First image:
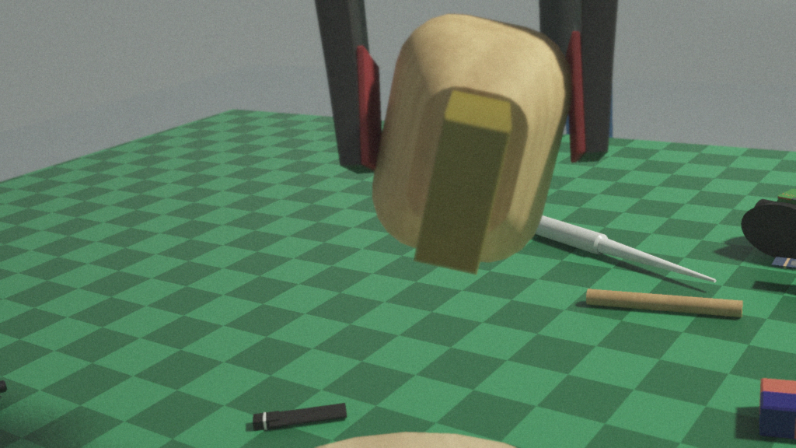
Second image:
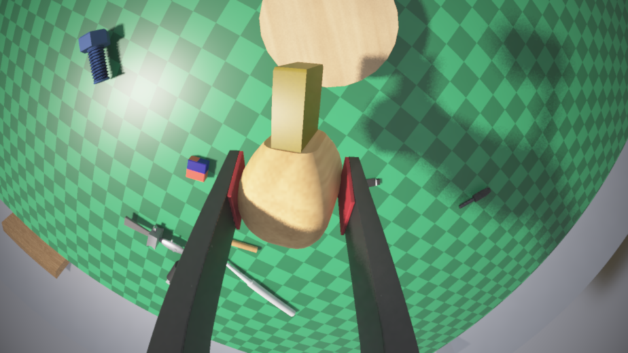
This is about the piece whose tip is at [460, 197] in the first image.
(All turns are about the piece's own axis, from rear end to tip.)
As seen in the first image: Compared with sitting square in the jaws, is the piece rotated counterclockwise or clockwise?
clockwise

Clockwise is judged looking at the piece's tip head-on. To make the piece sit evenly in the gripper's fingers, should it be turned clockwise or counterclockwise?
counterclockwise

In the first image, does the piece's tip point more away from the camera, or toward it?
toward
